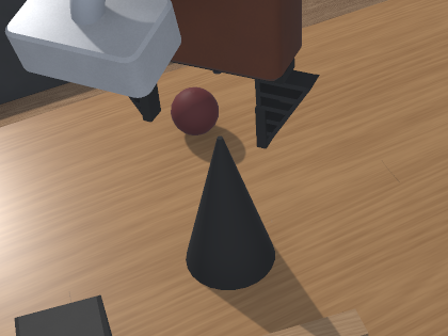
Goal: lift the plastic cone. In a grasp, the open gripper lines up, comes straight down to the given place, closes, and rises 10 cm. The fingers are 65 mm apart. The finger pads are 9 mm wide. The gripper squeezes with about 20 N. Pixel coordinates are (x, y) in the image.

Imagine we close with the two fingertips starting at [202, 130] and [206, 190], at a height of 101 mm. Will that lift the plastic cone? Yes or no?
No
